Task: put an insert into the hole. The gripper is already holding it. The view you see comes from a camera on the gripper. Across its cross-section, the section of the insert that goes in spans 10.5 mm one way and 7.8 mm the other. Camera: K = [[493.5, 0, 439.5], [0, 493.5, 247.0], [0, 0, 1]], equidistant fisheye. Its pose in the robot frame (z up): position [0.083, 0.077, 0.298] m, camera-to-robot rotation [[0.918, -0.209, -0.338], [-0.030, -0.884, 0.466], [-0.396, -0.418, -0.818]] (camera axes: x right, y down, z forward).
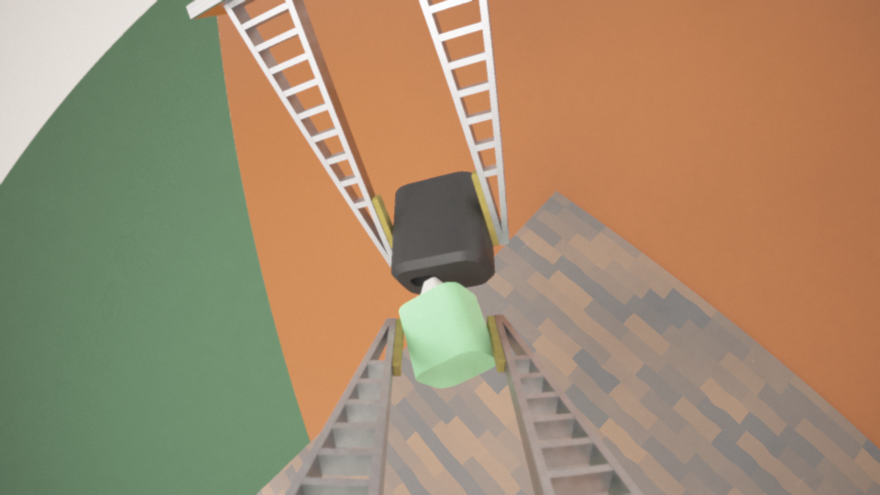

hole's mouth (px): (426, 281)
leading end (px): (431, 281)
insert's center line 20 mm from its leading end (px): (445, 331)
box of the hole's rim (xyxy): [410, 275, 441, 287]
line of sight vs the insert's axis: 58°
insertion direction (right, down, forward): [0.00, -0.86, 0.52]
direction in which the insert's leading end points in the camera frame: [-0.25, -0.78, 0.58]
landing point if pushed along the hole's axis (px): (431, 275)
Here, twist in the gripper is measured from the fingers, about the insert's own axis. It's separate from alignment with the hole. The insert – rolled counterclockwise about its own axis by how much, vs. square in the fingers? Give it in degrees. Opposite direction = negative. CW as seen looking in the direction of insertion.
32
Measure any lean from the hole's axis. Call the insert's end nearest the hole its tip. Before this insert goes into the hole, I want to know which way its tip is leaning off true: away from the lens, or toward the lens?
Away from the lens
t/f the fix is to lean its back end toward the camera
false
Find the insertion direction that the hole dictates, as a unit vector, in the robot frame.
[0.00, 1.00, -0.06]
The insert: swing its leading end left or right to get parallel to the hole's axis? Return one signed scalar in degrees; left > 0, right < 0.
-14
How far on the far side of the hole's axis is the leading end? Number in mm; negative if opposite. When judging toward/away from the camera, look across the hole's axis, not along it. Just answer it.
-5
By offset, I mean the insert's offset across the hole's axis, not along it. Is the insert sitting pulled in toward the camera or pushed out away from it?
Pulled in toward the camera, 5 mm.
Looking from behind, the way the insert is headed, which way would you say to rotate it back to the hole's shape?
Clockwise.
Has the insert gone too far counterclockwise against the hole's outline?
Yes
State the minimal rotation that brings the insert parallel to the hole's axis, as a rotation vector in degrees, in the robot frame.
[-1, -1, -15]
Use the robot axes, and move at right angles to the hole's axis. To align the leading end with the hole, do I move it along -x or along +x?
-x
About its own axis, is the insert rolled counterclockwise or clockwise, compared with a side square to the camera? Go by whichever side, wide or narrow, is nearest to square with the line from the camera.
counterclockwise
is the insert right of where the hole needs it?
yes
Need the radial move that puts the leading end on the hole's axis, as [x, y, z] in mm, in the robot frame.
[-3.6, -0.2, -3.5]
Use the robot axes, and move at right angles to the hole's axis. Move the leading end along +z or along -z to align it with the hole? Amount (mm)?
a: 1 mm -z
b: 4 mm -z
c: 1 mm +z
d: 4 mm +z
b
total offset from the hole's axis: 5 mm
